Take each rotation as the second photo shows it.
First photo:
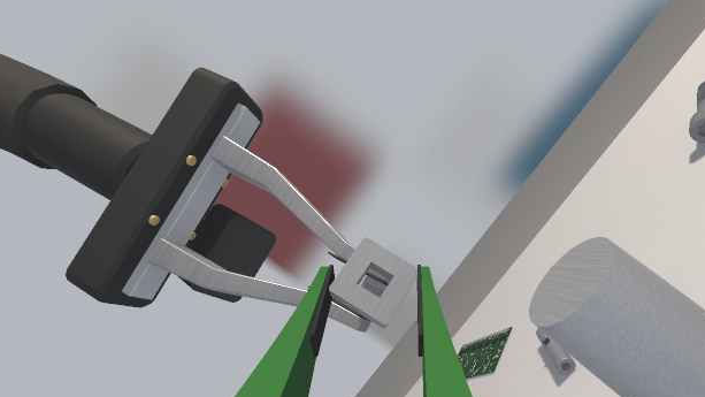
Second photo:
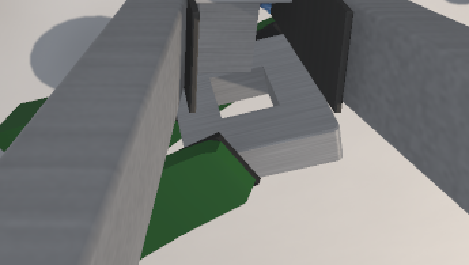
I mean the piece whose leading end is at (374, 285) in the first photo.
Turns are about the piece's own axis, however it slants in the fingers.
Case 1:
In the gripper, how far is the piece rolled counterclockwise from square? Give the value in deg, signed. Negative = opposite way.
30

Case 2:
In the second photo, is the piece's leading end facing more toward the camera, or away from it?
Toward

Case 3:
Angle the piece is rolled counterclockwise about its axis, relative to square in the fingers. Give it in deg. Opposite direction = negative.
30
